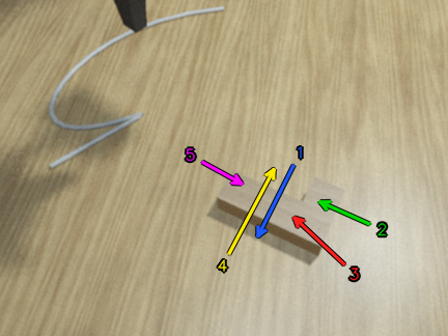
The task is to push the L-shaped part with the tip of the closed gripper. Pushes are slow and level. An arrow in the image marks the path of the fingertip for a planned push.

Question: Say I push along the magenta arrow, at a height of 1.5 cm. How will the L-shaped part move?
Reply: It slides along with almost no turn.
